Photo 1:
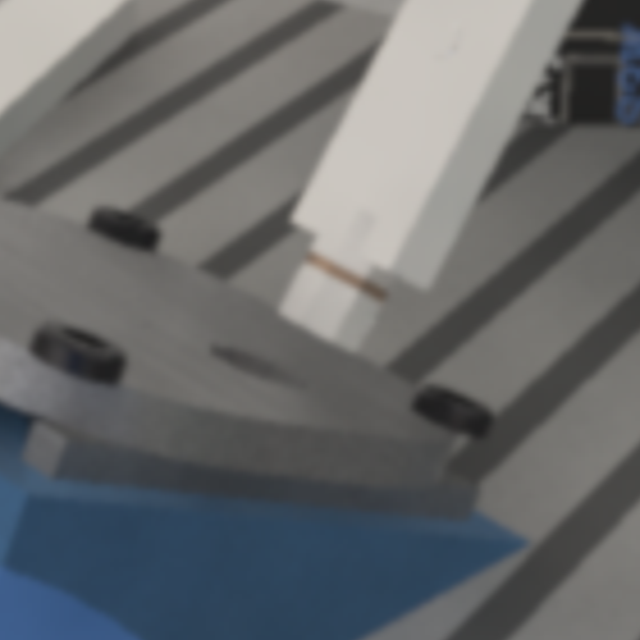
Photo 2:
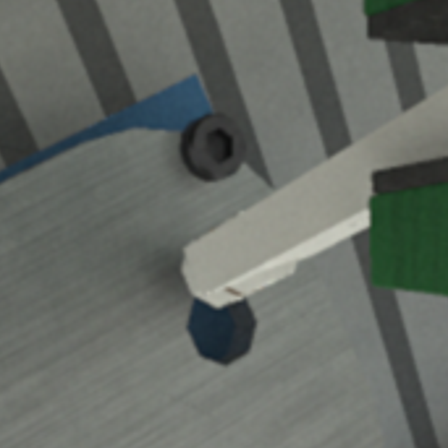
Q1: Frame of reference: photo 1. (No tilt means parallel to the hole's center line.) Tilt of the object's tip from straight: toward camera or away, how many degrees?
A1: Toward, 8°

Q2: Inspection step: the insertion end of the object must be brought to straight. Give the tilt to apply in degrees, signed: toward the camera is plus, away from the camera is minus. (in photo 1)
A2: -8°

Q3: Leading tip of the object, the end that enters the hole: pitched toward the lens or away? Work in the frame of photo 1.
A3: Toward the lens

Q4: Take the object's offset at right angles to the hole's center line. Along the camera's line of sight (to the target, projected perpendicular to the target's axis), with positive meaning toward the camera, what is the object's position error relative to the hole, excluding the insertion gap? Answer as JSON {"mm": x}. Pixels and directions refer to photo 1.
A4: {"mm": -4.2}

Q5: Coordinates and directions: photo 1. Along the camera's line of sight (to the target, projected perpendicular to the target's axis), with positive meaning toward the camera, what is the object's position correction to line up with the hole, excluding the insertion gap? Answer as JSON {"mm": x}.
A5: {"mm": 4.2}

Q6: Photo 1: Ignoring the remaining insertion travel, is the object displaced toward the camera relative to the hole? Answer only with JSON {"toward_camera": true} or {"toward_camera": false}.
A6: {"toward_camera": false}

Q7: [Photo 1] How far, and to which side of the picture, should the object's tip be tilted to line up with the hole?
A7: 6° to the right

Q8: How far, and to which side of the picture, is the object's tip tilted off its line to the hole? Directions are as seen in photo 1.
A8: 6° to the left

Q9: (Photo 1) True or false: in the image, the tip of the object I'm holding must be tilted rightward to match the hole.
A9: True

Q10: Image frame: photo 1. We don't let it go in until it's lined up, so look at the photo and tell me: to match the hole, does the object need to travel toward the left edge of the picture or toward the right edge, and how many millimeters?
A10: Toward the left edge, 3.1 mm

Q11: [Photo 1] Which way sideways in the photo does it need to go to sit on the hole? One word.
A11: left

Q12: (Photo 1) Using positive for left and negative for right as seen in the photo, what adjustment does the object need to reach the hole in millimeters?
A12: +3.1 mm
